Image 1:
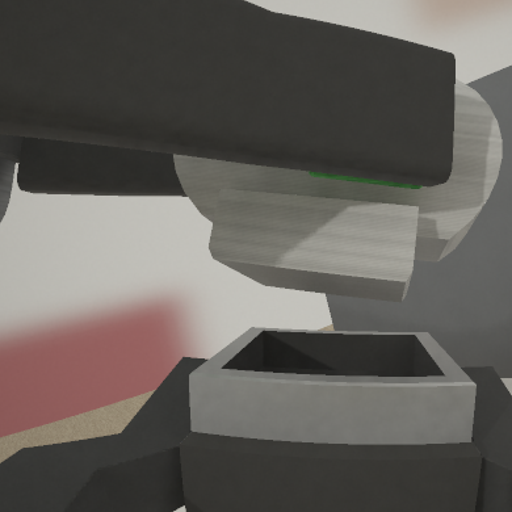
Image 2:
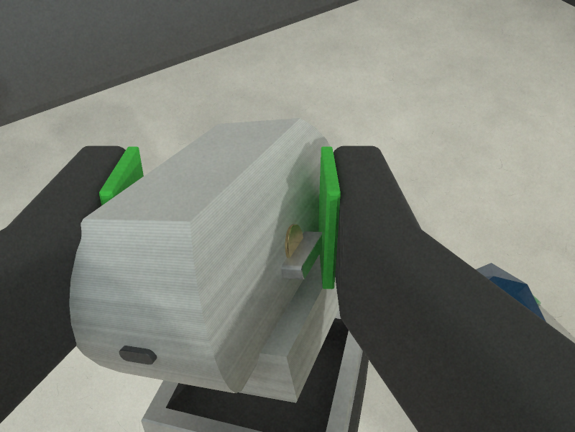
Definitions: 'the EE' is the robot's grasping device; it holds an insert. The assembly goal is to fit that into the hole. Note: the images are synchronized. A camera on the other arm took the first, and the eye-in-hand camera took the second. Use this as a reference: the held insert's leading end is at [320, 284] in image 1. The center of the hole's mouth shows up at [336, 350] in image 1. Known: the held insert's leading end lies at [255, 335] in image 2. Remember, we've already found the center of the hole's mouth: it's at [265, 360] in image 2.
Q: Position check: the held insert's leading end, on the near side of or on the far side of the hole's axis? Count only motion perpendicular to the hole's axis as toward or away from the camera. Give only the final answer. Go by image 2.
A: Near side
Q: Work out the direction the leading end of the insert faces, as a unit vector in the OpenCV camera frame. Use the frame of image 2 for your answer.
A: [0.18, 0.88, 0.44]
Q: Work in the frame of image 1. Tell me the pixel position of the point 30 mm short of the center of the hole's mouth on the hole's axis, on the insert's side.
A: [340, 184]
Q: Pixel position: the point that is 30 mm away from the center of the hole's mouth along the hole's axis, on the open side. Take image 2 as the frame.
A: [259, 259]
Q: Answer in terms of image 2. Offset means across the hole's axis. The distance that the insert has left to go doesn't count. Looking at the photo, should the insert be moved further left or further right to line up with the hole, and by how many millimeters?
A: Further right, 1.8 mm
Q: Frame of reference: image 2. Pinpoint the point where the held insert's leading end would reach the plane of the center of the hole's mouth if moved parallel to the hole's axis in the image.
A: [258, 371]
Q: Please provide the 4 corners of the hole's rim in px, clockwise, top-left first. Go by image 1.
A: [220, 368], [263, 330], [415, 334], [445, 376]
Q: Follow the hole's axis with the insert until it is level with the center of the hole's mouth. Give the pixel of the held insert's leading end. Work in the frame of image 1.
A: [319, 348]
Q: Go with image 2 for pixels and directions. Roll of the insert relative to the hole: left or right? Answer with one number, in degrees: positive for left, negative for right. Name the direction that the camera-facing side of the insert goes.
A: 6
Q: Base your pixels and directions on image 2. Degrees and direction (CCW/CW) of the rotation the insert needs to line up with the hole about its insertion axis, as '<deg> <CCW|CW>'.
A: 6 CCW
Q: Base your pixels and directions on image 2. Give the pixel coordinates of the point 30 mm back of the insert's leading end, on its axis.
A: [220, 207]
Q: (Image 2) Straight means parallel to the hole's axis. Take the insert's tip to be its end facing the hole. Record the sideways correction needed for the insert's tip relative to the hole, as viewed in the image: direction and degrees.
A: Left, 9°
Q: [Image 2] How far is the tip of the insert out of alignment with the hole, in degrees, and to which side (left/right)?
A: 9 degrees, right
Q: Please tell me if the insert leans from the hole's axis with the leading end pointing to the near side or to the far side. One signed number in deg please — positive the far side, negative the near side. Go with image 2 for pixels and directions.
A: -10
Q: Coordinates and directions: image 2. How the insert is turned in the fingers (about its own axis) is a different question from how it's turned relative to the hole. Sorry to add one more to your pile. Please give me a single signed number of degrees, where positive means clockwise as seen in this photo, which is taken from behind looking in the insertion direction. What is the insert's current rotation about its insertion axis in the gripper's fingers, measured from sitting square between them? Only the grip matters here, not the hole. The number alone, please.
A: 22
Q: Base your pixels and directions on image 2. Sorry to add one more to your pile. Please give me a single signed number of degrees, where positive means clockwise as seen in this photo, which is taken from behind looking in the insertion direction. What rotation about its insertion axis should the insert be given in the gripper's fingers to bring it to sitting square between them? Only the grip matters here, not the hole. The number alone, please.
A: -22
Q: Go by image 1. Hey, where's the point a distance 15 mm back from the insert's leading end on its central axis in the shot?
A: [331, 205]
